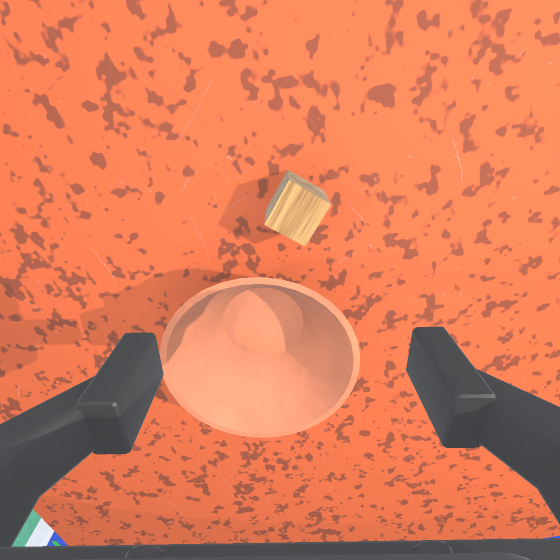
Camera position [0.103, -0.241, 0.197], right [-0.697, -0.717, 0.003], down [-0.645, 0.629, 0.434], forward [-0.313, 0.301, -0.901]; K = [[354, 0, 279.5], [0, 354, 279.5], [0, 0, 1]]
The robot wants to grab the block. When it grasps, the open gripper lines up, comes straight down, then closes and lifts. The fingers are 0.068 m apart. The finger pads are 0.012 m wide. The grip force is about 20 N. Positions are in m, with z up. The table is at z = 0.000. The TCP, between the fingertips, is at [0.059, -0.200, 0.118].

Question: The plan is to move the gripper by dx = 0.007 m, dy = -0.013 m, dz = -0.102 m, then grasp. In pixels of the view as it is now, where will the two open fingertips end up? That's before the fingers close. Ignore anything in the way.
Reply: [223, 209] and [355, 206]

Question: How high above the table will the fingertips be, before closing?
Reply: 0.016 m

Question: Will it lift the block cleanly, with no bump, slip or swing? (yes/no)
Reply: yes
